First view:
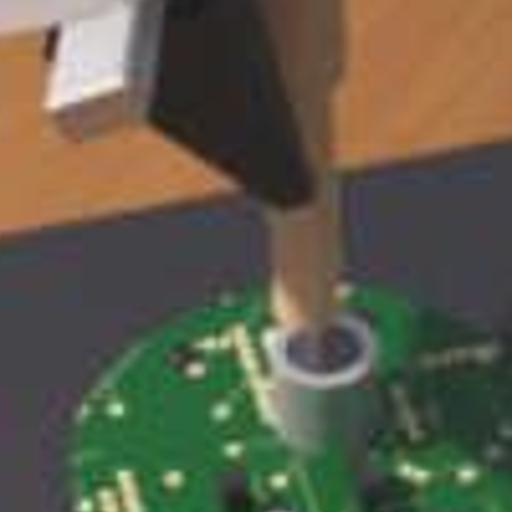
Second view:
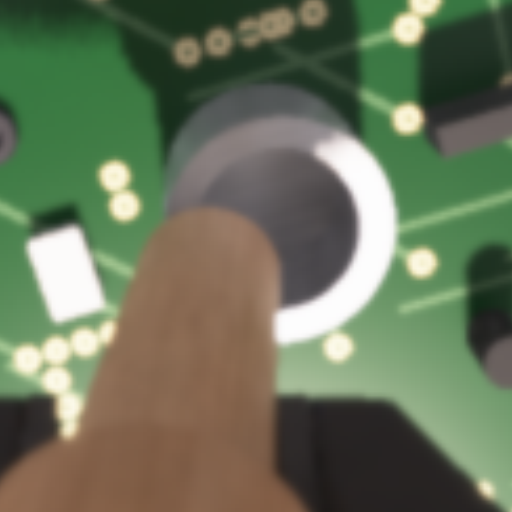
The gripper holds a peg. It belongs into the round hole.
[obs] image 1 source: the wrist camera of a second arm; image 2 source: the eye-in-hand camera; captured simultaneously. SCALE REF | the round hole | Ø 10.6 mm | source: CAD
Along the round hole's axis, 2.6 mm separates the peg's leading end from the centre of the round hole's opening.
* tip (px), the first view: x=308, y=311
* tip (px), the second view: x=208, y=277
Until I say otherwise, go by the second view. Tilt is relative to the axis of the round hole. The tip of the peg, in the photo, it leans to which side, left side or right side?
right
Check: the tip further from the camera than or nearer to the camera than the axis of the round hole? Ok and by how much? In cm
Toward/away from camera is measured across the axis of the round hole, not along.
0.1 cm further
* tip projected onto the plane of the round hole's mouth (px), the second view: x=207, y=265
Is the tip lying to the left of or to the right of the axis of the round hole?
left
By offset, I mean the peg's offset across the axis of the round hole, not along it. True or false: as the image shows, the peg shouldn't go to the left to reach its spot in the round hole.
True
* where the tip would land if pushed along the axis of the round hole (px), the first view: x=309, y=325
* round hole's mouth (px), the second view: x=278, y=231
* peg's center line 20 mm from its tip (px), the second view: x=183, y=404
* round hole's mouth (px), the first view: x=324, y=348
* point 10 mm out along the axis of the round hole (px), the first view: x=320, y=291
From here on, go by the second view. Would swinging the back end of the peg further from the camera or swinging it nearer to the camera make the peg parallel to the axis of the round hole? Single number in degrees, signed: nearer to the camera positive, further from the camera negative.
-1
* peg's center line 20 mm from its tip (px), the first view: x=302, y=184
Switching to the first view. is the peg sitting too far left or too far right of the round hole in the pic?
too far left
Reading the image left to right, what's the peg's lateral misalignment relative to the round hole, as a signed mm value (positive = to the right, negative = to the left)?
-2 mm
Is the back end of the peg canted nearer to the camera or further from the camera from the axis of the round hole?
further
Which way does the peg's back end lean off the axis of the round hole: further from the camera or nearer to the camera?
further
